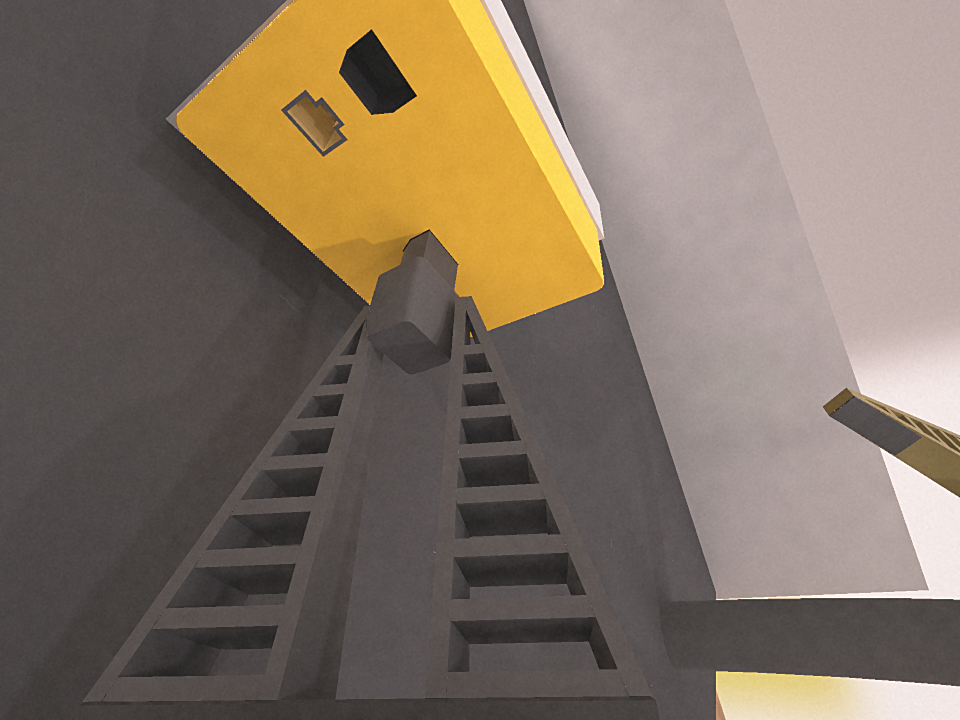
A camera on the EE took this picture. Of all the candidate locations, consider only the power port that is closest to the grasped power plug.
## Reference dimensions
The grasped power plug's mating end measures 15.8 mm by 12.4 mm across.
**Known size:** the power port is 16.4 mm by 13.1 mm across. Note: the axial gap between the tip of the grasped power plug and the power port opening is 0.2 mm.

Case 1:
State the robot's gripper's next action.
It's lined up and straight, so slide it straight in.
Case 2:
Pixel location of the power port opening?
[428, 255]
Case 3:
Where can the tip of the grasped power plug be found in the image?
[429, 255]
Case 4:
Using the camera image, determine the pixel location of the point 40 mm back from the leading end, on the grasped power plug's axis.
[409, 349]
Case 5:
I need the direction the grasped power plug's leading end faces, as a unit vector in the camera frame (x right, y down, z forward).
[0.07, -0.79, 0.61]
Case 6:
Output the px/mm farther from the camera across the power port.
2.3
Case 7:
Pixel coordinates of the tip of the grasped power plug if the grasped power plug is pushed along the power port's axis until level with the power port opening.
[429, 255]
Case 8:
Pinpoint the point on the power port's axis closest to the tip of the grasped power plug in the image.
[428, 255]
